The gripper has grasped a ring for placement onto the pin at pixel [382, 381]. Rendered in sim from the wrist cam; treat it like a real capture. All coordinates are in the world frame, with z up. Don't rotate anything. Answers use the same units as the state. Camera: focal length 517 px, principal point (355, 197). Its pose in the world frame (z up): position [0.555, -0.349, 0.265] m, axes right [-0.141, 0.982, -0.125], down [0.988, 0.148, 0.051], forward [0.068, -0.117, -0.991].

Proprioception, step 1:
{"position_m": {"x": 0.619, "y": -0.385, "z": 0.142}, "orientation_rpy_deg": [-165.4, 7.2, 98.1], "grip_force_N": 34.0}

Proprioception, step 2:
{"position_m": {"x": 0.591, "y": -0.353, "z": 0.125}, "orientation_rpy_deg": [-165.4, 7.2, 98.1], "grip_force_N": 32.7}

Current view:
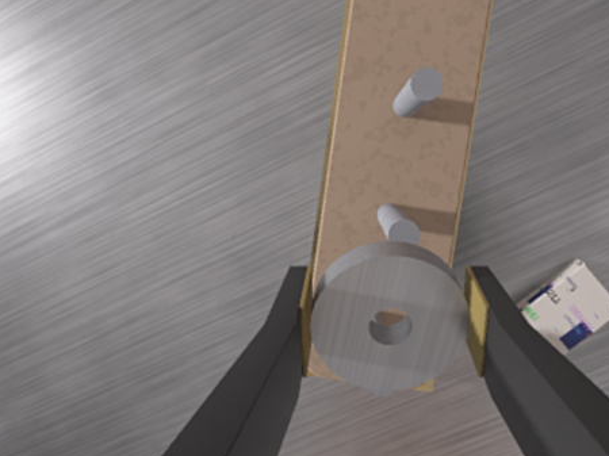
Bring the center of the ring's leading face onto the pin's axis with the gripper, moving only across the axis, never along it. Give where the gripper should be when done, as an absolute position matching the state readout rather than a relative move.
{"x": 0.617, "y": -0.350, "z": 0.125}
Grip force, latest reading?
32.7 N
